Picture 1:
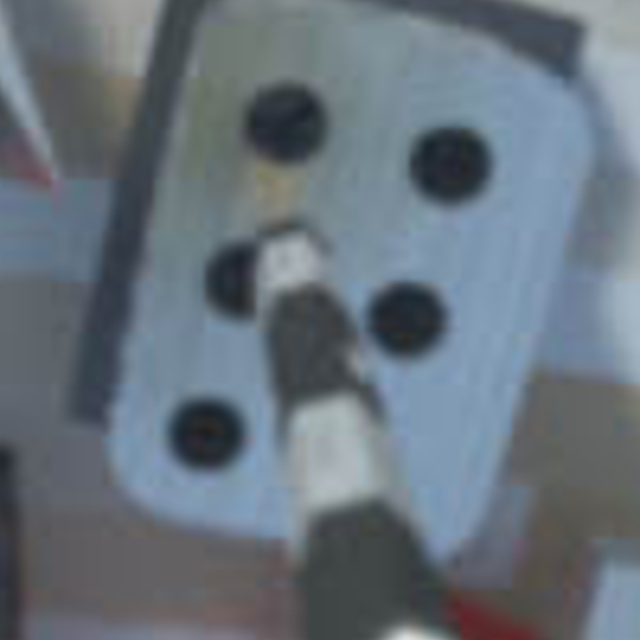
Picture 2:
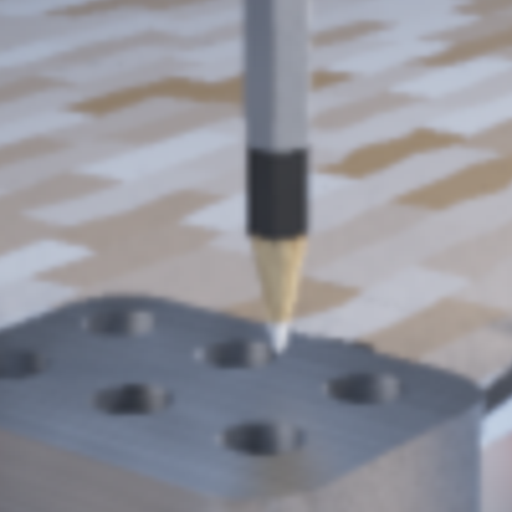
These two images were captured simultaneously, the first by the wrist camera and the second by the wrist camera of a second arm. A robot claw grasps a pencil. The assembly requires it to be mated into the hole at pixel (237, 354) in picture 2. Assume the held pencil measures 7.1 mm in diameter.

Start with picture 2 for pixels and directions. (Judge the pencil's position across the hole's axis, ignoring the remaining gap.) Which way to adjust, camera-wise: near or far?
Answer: Far.

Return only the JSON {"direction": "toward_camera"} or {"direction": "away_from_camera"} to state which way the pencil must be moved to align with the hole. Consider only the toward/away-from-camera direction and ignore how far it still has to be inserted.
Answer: {"direction": "away_from_camera"}

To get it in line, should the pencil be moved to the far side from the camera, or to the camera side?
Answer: To the far side from the camera, 5.9 mm.

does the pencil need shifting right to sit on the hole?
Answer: no

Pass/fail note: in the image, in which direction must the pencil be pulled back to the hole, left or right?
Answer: Left

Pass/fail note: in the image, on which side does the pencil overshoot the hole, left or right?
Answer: Right
